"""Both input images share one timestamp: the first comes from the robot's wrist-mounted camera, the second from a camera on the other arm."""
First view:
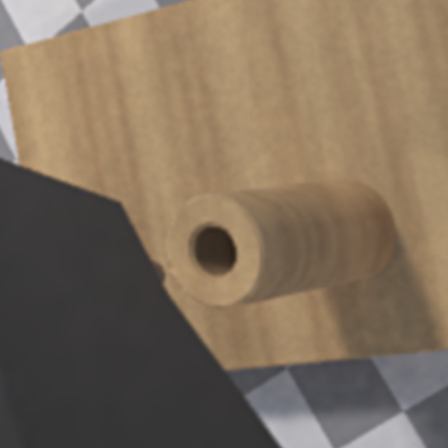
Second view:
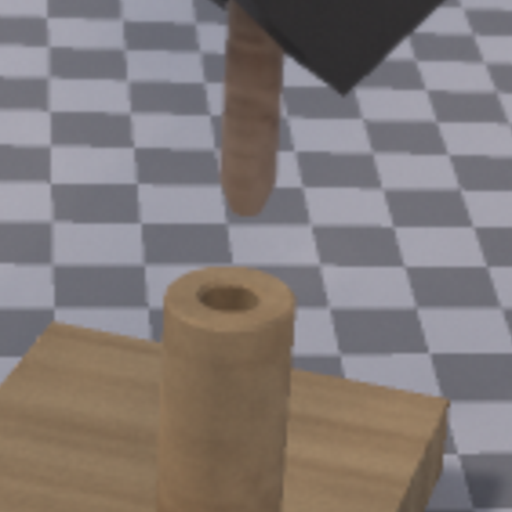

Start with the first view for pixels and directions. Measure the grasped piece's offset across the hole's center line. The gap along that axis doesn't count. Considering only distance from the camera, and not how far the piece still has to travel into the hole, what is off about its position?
It is too far from the camera
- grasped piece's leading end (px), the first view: (153, 275)
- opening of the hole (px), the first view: (213, 251)
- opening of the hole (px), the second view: (230, 295)
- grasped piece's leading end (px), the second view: (246, 208)
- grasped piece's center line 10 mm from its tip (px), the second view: (252, 108)
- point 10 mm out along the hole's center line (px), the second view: (236, 199)
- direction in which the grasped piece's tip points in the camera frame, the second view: [-0.17, 0.86, 0.48]
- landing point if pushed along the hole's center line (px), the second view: (240, 304)
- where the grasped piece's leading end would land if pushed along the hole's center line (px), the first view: (205, 265)
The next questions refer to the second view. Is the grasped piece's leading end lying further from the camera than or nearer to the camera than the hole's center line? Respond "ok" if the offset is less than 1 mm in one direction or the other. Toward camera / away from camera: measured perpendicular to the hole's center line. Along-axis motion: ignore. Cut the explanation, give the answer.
nearer
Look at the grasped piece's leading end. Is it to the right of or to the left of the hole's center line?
right
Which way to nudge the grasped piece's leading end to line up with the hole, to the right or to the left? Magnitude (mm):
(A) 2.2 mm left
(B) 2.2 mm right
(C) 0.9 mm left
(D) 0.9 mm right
C
